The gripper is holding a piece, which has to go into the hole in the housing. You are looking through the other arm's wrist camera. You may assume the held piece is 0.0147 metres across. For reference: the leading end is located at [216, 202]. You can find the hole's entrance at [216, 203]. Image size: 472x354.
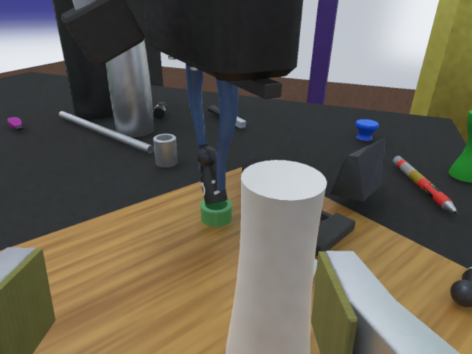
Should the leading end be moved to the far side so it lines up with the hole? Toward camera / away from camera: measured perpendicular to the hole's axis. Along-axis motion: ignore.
yes

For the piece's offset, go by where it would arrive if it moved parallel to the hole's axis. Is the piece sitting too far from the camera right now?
No

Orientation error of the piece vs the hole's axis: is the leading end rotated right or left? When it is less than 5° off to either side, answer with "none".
right

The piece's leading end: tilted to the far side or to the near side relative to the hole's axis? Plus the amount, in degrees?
28° to the near side

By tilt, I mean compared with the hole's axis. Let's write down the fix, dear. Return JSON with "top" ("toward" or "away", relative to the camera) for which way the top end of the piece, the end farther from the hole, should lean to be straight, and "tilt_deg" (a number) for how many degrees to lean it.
{"top": "toward", "tilt_deg": 28}

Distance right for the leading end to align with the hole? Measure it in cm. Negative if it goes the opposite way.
-0.02
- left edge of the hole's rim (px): [204, 204]
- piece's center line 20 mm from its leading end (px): [210, 171]
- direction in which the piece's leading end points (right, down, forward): [0.20, 0.98, 0.00]
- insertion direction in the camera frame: [-0.02, 0.89, 0.46]
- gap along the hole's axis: 1.13 cm
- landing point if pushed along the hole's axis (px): [216, 216]
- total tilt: 30°
